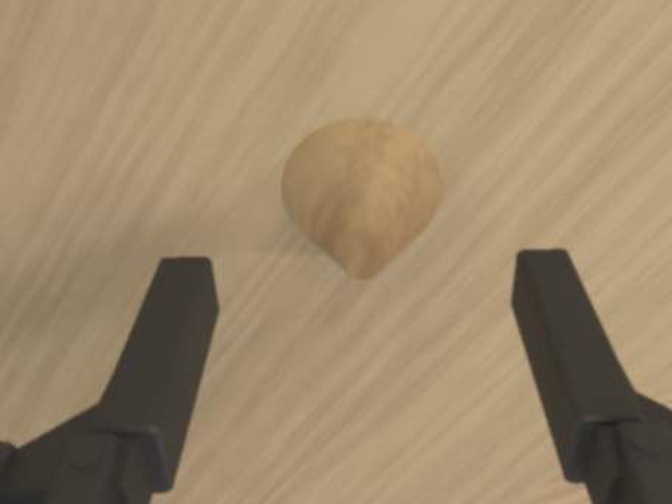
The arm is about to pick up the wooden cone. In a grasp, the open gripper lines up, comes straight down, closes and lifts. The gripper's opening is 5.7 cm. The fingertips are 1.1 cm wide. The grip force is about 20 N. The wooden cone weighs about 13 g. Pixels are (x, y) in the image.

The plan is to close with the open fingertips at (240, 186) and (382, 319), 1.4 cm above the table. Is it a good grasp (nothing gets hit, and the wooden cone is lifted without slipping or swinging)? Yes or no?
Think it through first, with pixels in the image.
Way in: clear.
The fingers overlap it by 0.6 cm from their tips.
They meet a corner or a slope.
That's too steep for friction to hold.
Answer: No
